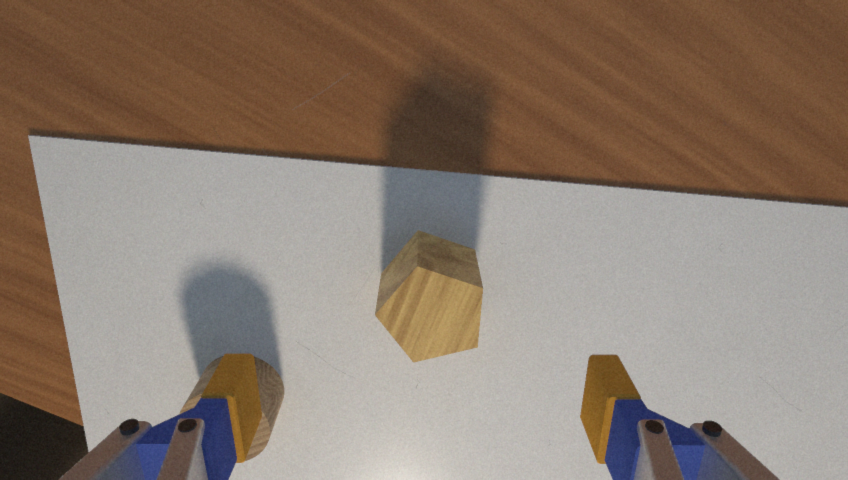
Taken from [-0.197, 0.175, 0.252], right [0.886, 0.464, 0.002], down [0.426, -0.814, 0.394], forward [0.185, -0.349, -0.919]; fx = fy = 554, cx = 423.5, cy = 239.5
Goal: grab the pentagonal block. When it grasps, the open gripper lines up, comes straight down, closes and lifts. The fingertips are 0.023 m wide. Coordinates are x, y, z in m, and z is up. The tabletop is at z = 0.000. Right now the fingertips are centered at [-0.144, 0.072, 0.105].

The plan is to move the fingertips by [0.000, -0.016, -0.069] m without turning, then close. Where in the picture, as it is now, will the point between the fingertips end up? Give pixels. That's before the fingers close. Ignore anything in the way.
[405, 315]

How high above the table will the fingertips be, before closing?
0.036 m

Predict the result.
It's held firmly, and lifts cleanly.
